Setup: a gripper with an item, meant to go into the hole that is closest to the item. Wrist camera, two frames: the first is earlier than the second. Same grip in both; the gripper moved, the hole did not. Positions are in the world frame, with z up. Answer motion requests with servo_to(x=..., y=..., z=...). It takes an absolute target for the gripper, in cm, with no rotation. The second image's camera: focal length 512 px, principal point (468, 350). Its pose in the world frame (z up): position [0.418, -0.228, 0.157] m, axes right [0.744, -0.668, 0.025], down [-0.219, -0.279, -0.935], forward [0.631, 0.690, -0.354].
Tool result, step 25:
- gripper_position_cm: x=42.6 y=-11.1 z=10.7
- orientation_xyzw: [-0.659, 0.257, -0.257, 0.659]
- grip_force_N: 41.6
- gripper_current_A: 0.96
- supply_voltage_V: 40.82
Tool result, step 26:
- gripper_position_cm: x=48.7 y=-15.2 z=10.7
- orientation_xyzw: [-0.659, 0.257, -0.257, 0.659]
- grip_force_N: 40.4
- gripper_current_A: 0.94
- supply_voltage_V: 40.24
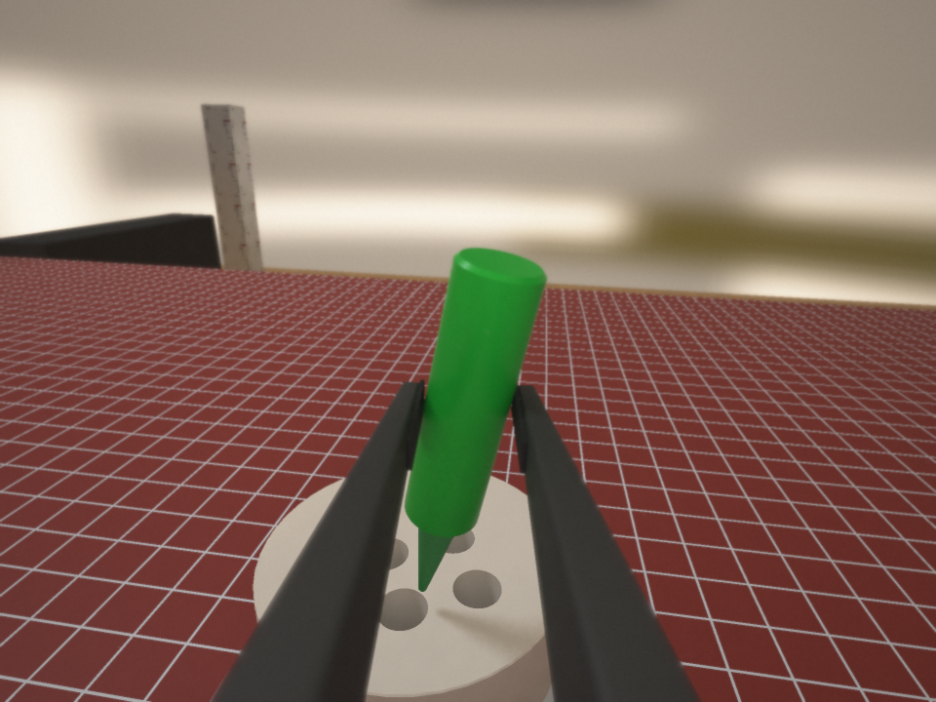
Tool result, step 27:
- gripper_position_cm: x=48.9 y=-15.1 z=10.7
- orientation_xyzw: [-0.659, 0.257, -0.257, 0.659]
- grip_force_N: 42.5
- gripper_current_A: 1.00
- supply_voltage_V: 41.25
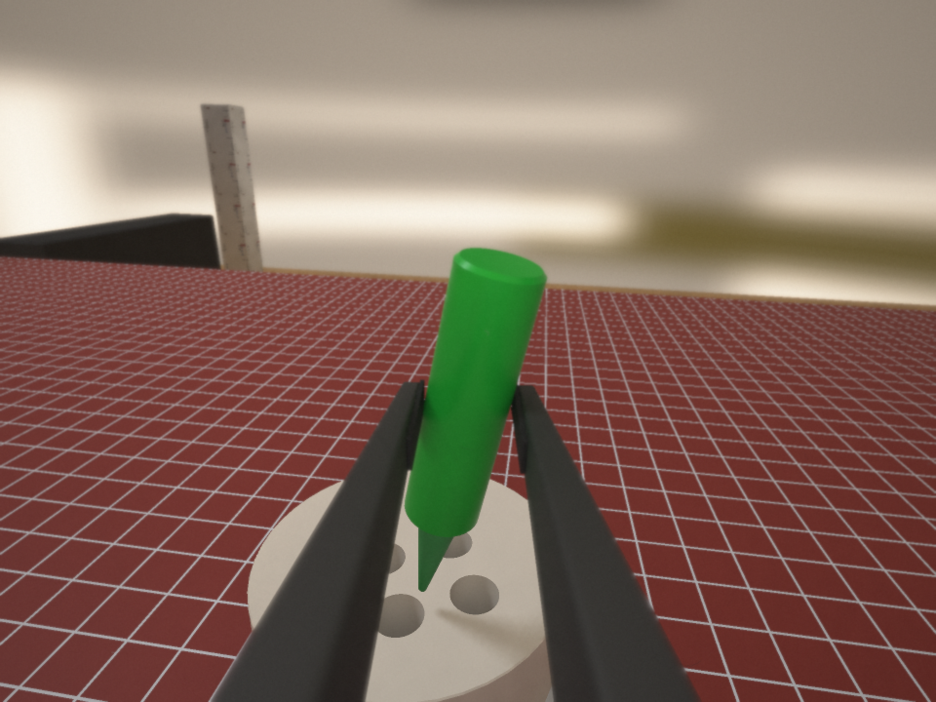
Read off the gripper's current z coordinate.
10.7 cm
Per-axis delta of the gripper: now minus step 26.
x=0.2 y=0.1 z=0.0
